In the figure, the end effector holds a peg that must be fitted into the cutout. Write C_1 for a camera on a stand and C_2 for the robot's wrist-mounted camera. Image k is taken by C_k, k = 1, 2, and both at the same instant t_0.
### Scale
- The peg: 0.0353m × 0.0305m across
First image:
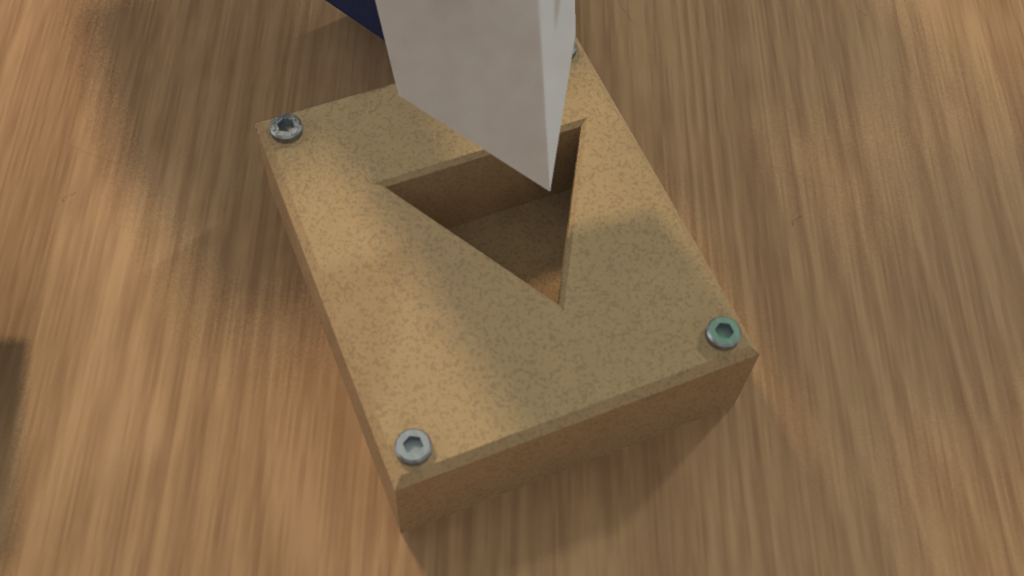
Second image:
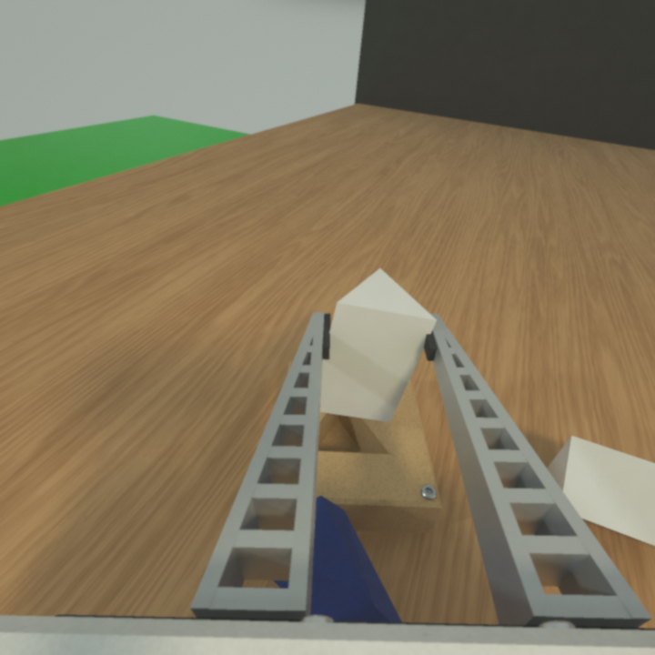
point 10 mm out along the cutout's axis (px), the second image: (346, 415)
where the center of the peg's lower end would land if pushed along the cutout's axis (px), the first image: (502, 187)
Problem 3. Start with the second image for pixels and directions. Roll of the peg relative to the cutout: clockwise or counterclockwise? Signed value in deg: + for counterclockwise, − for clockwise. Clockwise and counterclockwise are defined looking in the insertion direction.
-1
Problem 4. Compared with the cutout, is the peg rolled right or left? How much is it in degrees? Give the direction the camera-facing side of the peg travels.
left, 1°
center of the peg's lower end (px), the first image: (507, 104)
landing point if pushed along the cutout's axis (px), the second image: (343, 434)
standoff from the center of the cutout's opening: 26.1 mm
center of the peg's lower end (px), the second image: (350, 398)
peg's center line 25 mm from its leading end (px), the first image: (497, 10)
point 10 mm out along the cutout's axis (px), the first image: (510, 170)
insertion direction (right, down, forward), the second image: [-0.09, 0.79, 0.61]
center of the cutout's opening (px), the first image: (508, 200)
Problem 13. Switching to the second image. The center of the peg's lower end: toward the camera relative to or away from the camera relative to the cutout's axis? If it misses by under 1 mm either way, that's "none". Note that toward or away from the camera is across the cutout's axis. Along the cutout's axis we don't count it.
toward
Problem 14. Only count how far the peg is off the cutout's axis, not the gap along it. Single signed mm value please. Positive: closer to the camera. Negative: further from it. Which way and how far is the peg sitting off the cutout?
3.3
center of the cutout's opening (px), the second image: (343, 428)
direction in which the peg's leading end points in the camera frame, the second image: [-0.20, 0.77, 0.60]
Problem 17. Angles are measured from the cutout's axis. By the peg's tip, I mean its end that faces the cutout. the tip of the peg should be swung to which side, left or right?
right
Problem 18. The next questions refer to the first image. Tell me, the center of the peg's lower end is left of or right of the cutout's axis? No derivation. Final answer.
left
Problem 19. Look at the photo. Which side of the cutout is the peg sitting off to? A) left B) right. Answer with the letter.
A
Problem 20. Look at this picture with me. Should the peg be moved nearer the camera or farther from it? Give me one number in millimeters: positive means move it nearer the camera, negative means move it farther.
+3.0 mm
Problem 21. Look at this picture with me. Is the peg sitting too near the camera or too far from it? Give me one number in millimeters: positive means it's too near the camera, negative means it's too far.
-3.0 mm
